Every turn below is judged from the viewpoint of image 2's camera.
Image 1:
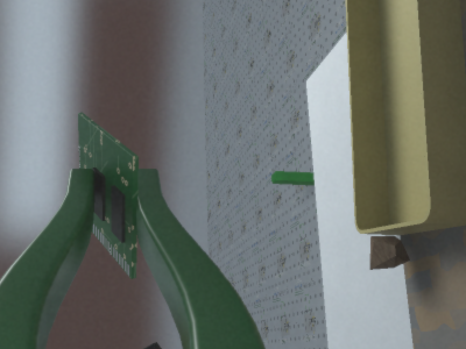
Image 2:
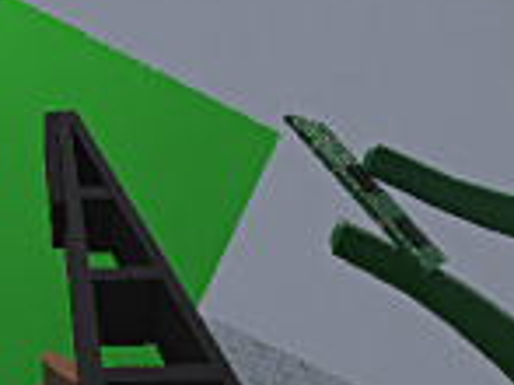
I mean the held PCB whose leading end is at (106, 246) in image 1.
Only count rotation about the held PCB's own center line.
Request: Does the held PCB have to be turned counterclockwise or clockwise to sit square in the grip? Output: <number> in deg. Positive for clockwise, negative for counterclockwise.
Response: -24
